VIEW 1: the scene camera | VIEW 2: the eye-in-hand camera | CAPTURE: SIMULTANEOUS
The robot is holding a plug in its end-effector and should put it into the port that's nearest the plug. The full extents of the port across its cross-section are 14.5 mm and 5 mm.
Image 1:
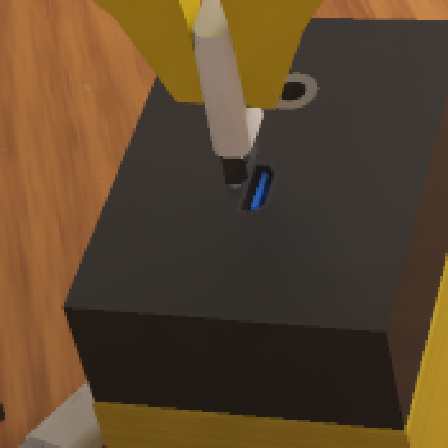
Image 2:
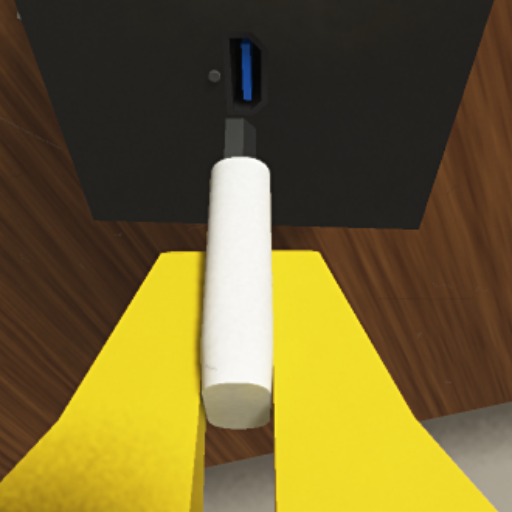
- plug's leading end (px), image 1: [243, 163]
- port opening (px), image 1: [259, 188]
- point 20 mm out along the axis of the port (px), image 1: [243, 122]
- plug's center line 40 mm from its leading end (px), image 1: [218, 25]
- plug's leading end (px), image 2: [242, 150]
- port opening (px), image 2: [246, 76]
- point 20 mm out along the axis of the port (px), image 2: [238, 161]
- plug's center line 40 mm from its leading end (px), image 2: [238, 384]
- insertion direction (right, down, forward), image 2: [0.04, -0.80, 0.60]
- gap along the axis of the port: 12.5 mm
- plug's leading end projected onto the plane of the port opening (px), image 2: [246, 99]
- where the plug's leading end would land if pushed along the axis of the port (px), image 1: [253, 203]
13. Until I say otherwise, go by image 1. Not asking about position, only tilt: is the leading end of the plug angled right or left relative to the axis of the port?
left
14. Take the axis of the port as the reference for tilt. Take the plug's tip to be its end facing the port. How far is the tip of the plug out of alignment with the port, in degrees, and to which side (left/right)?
2 degrees, left
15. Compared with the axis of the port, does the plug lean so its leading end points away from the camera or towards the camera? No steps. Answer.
away
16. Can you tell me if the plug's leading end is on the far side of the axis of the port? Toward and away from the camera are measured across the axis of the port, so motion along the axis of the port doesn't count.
no
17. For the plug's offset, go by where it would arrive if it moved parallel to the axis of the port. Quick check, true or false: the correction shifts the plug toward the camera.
False
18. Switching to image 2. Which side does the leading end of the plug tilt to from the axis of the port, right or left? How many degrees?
left, 3°
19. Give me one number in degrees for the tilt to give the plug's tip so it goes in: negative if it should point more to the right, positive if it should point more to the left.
-3°
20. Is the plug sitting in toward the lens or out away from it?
out
